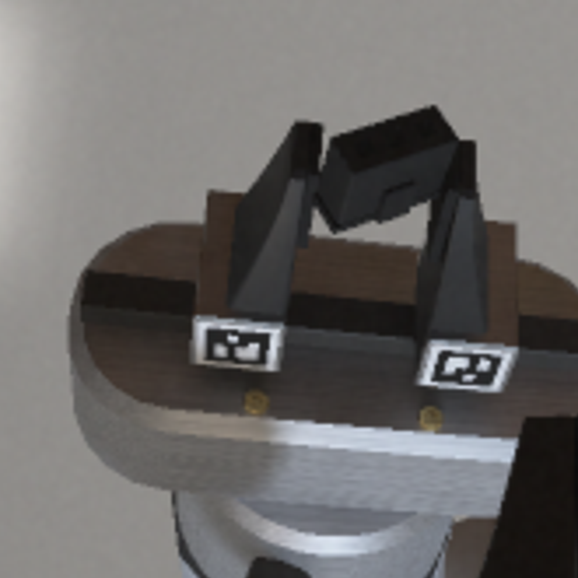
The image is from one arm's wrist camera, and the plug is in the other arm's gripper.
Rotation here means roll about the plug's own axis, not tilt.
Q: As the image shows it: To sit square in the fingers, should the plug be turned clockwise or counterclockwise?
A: Clockwise

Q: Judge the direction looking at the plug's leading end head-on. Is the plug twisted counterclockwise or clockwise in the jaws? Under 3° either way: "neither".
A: Counterclockwise

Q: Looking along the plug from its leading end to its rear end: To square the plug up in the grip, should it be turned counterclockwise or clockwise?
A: Clockwise
